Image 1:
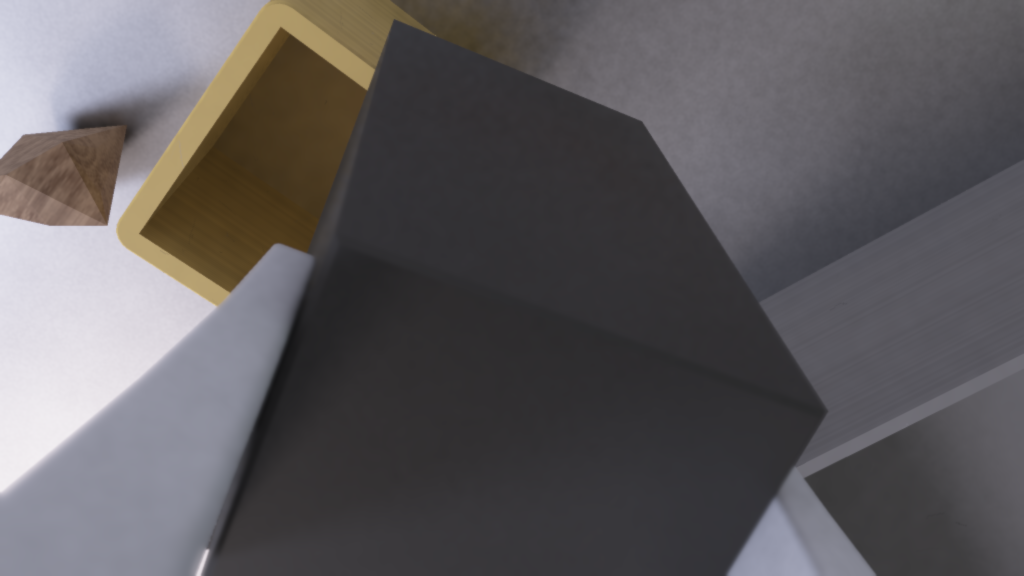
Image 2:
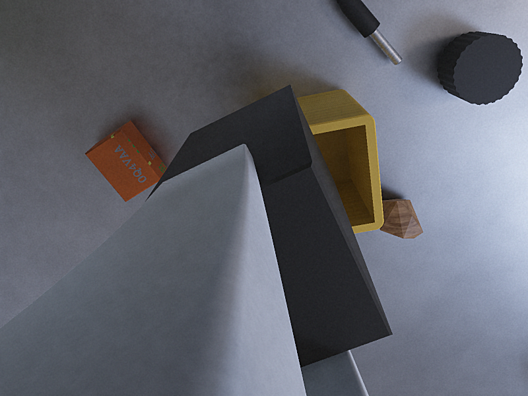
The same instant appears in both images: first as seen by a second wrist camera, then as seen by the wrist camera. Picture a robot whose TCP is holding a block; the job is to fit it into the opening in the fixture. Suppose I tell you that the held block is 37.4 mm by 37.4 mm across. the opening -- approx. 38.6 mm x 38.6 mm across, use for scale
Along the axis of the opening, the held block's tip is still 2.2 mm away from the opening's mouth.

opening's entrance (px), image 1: x=319, y=211
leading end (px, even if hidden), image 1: x=470, y=189
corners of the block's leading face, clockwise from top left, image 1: x=396, y=23, x=636, y=122, x=535, y=334, x=310, y=254
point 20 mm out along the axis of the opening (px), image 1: x=296, y=264
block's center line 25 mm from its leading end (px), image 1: x=474, y=254
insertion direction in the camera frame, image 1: [-0.02, -0.41, 0.91]
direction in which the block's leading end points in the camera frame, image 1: [-0.05, -0.41, 0.91]
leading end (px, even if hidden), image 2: x=263, y=157
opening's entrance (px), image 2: x=317, y=185
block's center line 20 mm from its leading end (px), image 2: x=262, y=177
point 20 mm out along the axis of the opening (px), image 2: x=325, y=209
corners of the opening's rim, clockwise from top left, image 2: x=255, y=145, x=365, y=124, x=374, y=222, x=274, y=240
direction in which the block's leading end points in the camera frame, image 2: [0.01, -0.39, 0.92]
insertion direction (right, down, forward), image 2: [-0.02, -0.41, 0.91]
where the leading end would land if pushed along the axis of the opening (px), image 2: x=263, y=155
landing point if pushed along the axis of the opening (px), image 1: x=470, y=184
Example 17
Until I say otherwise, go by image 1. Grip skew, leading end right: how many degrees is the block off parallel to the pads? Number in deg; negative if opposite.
-2
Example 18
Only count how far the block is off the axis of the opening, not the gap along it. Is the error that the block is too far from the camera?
No
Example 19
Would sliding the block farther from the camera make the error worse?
No
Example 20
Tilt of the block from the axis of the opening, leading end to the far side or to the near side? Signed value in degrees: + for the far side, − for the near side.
1
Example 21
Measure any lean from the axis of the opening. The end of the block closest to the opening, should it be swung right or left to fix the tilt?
It should be swung right.
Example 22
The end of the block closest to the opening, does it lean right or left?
It leans left.
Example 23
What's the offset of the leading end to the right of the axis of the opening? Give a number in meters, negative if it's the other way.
0.020
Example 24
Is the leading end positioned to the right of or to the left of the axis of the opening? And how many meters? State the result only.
0.020 m right
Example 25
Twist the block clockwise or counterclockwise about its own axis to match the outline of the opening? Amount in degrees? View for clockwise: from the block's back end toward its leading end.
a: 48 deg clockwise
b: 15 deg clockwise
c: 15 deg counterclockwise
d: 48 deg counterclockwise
b
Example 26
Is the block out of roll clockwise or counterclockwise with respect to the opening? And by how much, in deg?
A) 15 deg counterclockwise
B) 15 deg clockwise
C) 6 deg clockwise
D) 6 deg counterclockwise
A
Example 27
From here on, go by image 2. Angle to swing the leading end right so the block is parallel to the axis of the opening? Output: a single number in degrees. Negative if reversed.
-1
